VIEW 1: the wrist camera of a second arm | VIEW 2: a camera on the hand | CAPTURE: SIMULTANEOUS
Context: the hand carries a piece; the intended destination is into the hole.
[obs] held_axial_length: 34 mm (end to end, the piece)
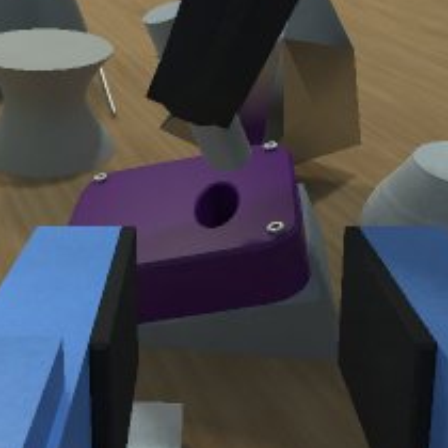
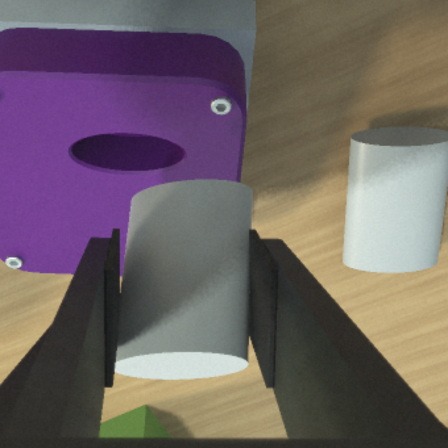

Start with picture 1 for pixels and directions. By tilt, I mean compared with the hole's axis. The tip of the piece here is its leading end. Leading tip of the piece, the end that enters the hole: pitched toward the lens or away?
Toward the lens
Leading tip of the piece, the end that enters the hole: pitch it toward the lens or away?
Away
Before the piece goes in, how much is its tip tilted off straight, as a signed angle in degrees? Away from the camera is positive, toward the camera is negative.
-3.5°
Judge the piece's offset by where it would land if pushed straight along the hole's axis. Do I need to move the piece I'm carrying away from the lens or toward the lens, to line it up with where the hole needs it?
I need to move it away from the lens.
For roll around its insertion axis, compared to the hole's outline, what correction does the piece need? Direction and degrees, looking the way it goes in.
Clockwise 16.7°
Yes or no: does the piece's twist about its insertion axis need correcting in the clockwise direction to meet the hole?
Yes
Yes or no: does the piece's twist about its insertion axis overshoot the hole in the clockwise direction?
No
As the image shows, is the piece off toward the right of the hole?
Yes
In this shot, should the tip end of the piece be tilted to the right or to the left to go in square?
It should be tilted to the left.
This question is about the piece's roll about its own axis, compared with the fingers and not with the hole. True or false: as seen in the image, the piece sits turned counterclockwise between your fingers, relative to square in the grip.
True
